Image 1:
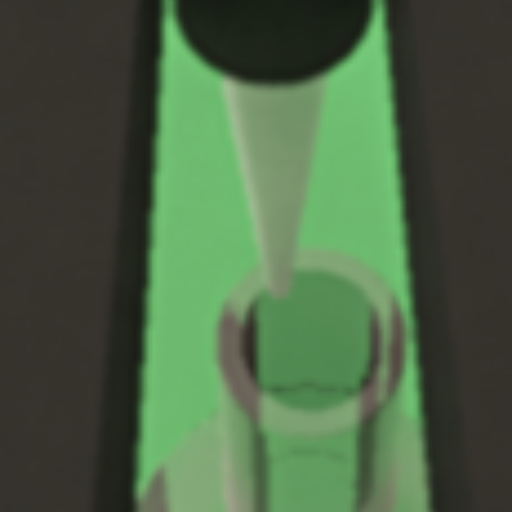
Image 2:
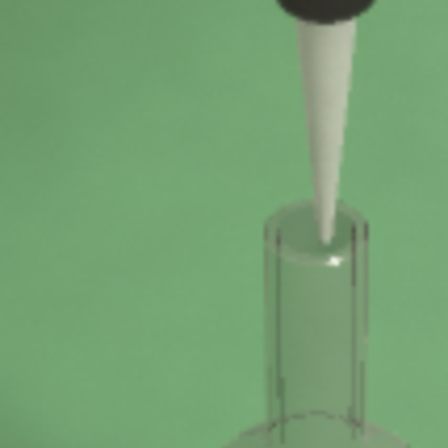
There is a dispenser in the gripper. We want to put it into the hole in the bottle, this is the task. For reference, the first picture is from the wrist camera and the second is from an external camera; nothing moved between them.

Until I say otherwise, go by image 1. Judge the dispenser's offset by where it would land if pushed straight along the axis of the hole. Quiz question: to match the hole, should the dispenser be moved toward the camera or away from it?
Toward it
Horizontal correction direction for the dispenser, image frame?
right
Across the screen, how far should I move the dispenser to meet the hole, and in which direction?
3 mm to the right
